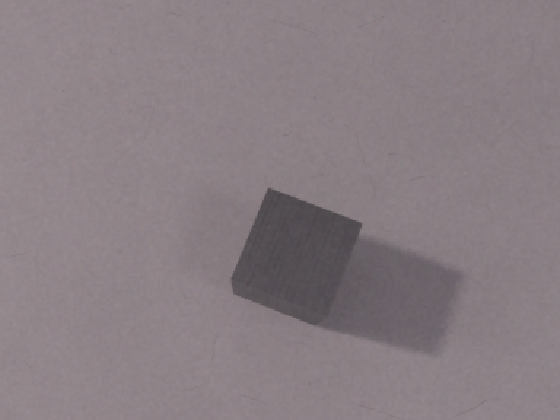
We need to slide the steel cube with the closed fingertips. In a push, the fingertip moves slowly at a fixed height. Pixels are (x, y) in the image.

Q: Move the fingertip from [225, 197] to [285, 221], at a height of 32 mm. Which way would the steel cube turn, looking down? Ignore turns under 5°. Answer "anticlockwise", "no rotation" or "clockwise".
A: clockwise
